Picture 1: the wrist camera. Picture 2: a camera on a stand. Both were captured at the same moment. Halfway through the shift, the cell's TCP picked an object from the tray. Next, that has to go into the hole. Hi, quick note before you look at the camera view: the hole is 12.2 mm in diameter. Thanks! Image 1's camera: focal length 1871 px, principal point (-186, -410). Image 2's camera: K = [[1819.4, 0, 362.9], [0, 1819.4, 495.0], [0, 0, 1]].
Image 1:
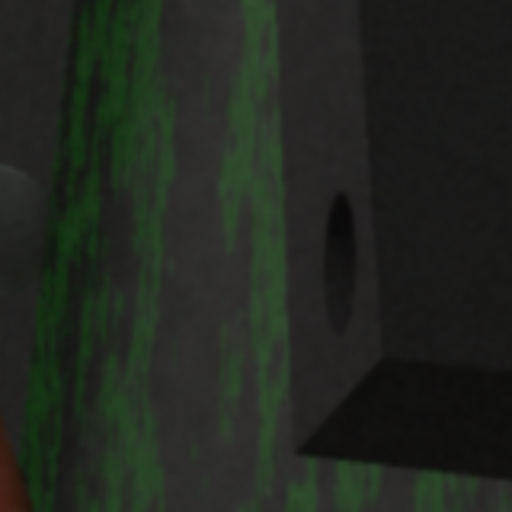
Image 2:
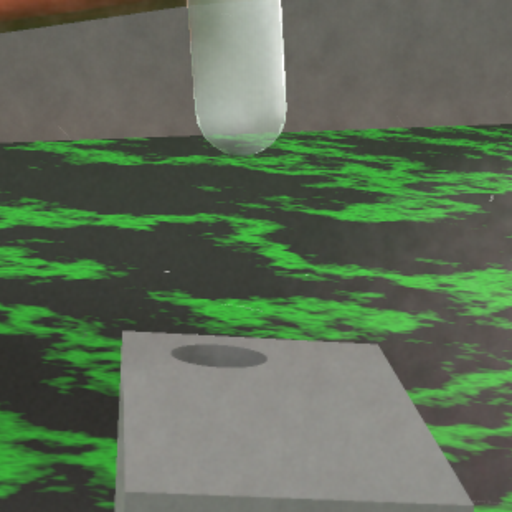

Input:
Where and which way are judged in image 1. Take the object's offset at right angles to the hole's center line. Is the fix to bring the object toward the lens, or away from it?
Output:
Toward the lens, 1.2 mm.
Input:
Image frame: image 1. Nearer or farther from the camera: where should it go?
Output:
nearer
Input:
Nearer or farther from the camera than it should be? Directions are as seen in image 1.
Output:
farther
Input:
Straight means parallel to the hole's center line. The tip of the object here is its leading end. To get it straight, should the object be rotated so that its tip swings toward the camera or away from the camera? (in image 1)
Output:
Toward the camera
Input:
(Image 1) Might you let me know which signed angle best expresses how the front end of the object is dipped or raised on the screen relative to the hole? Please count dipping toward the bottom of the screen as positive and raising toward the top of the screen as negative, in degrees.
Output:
+8°
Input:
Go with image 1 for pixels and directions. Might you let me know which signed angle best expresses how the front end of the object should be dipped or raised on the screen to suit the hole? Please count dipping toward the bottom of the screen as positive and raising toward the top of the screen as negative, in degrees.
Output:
-8°
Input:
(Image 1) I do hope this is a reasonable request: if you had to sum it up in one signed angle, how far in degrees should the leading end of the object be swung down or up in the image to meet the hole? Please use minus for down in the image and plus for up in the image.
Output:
+8°
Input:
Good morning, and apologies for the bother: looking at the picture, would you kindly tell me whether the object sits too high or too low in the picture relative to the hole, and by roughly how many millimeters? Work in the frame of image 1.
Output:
Too low, by 1.2 mm
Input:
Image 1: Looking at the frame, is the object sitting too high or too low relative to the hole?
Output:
Too low
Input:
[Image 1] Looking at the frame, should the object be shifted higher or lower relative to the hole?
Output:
Higher
